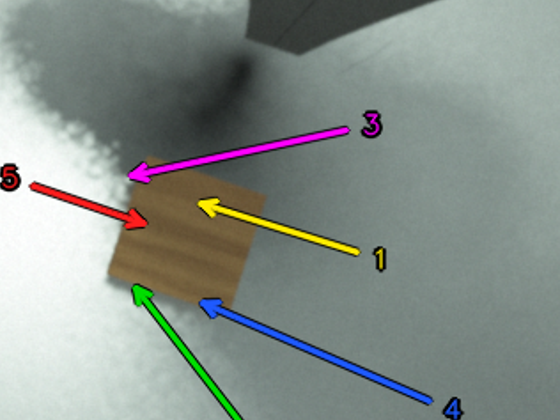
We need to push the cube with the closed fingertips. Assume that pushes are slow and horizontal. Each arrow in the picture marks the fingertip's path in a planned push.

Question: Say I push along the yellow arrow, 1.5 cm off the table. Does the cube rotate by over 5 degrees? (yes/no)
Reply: yes
